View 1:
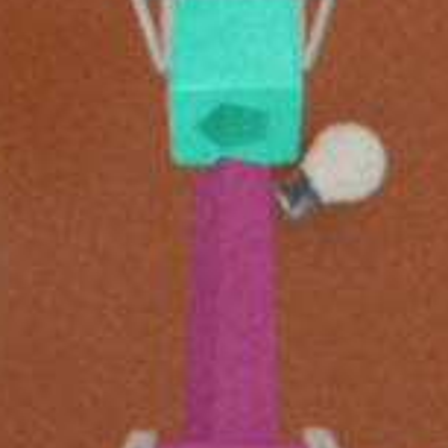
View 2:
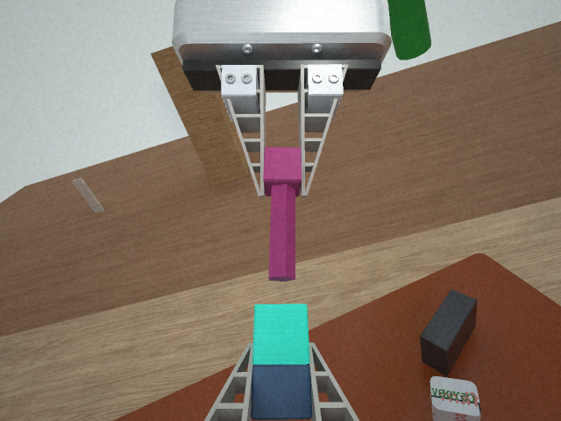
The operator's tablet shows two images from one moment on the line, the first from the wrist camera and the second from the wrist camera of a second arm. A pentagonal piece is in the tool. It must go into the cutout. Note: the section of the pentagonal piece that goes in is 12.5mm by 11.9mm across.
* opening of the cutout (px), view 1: [234, 126]
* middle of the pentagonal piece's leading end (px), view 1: [235, 179]
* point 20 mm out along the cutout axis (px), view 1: [236, 231]
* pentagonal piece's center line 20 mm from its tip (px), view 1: [234, 292]
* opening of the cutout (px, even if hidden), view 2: [280, 307]
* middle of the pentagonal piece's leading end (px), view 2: [280, 279]
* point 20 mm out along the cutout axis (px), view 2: [280, 262]
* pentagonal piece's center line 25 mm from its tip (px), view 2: [281, 226]
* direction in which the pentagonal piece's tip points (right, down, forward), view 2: [-0.02, 0.91, -0.41]
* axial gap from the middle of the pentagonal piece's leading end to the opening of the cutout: 11.9 mm
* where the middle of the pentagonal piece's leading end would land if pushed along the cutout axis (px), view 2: [281, 307]
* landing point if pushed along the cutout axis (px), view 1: [234, 119]

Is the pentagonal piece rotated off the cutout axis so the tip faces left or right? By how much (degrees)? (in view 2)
left, 1 degree

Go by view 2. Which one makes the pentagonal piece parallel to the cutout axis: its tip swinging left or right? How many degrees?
right, 1 degree

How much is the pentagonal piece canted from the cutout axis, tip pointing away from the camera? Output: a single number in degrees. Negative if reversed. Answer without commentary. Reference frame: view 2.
3

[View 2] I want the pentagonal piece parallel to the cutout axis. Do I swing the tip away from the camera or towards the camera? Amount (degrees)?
towards, 3 degrees

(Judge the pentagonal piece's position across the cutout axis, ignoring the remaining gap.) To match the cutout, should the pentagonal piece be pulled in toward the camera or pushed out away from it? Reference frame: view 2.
Pushed out

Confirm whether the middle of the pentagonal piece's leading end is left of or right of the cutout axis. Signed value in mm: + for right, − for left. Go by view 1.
-0.1
